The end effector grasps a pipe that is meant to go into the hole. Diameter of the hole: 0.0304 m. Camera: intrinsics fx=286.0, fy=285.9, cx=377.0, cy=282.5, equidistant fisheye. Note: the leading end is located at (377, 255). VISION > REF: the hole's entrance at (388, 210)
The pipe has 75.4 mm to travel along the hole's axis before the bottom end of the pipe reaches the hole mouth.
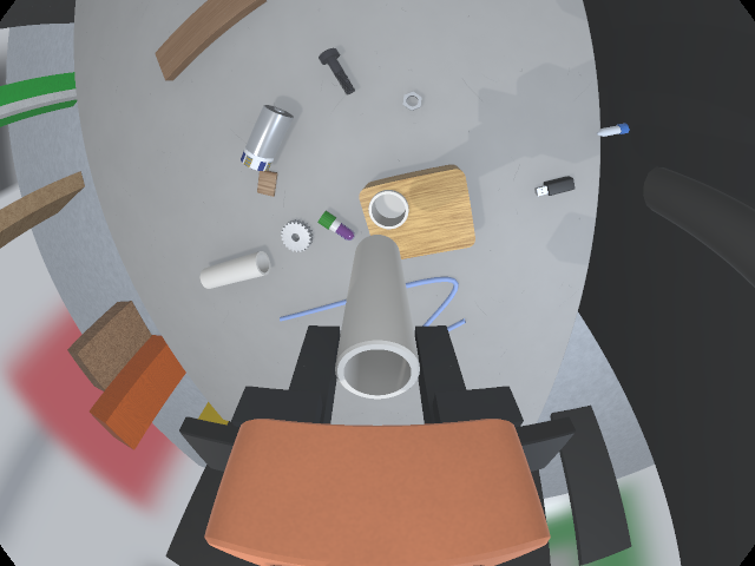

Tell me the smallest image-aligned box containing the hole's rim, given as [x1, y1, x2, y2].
[371, 194, 405, 226]
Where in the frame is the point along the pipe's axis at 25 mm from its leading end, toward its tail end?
(377, 272)
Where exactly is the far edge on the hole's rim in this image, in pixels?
(383, 225)
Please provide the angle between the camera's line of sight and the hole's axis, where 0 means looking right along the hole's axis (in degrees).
18
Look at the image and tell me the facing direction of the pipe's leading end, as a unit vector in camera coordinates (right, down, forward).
[0.00, -0.47, 0.88]
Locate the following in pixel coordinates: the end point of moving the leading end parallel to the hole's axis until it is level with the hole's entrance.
(388, 219)
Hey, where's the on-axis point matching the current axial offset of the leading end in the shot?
(376, 244)
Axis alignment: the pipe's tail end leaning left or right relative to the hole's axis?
right
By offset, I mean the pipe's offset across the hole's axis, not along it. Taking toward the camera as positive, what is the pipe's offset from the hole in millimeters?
-8.0 mm
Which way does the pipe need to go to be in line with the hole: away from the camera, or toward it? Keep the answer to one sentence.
It needs to go toward the camera.
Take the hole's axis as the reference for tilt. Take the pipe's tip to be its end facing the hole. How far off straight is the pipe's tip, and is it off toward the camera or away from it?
5°, away from the camera
